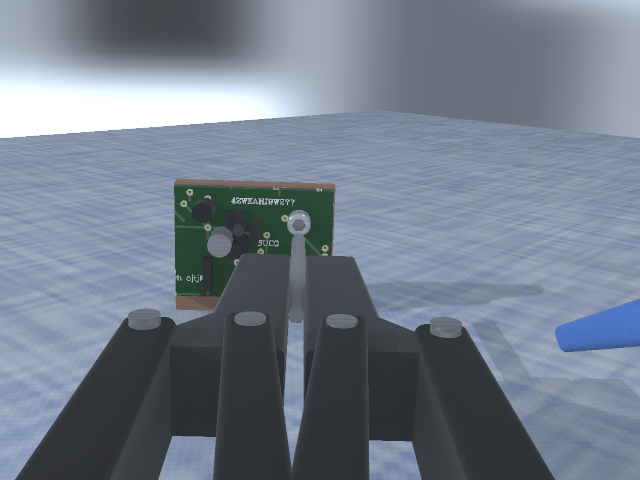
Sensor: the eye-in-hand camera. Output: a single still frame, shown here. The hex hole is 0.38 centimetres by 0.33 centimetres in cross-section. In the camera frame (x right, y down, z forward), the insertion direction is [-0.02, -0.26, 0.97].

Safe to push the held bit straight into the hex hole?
Yes. It's lined up and straight, so push it straight in.
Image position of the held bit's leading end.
(298, 239)
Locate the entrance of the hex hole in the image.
(298, 225)
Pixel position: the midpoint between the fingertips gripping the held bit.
(297, 287)
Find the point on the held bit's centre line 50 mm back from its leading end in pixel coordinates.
(296, 305)
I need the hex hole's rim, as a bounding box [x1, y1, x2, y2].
[292, 219, 305, 231]
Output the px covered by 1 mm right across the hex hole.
3.6
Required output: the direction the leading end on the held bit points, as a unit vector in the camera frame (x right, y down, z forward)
[-0.02, -0.26, 0.97]
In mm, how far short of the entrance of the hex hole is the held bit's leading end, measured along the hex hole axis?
Hard to tell from nearly end-on: about 4 to 26 mm. A look from the side would settle it.
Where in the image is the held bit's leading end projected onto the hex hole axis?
(298, 239)
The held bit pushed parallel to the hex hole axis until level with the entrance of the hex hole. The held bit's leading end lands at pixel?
(298, 224)
